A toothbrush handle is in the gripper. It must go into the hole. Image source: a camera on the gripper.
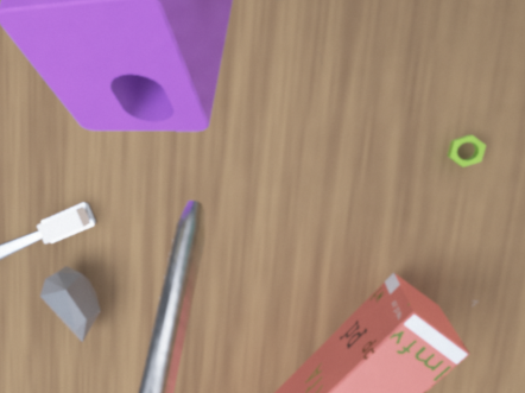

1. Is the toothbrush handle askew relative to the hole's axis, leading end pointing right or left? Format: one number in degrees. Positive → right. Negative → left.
+1
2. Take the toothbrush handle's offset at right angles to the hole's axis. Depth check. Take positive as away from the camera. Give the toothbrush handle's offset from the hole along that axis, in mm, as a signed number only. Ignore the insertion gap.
-9.6
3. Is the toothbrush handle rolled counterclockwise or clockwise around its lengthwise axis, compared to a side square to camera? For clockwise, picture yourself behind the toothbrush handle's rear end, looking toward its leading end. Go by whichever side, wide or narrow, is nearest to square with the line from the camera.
counterclockwise
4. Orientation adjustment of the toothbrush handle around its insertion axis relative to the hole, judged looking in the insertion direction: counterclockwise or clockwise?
counterclockwise
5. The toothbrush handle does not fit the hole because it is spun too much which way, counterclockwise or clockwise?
clockwise
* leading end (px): [196, 207]
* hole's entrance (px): [142, 99]
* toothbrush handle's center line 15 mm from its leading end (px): [175, 306]
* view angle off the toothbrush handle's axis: 70°
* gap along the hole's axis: 2.18 cm
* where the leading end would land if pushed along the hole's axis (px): [219, 82]
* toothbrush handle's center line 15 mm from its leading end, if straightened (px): [177, 306]
